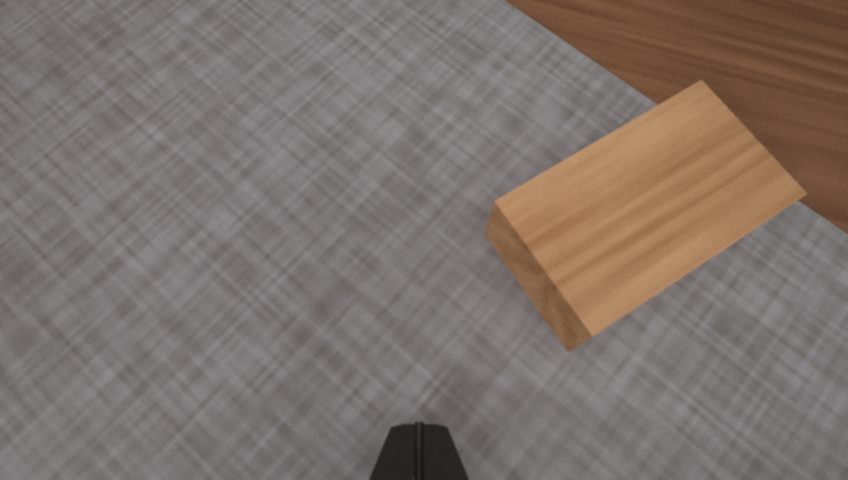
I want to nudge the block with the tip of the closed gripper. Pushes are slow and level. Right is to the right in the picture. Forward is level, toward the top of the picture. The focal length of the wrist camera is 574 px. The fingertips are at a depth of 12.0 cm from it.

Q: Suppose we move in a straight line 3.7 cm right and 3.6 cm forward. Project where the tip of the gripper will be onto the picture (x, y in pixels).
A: [581, 270]

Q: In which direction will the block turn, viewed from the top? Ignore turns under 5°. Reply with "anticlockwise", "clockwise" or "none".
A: none

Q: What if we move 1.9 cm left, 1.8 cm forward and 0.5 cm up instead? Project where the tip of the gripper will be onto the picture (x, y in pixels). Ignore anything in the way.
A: [330, 341]

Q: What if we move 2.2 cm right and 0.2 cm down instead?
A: [520, 434]
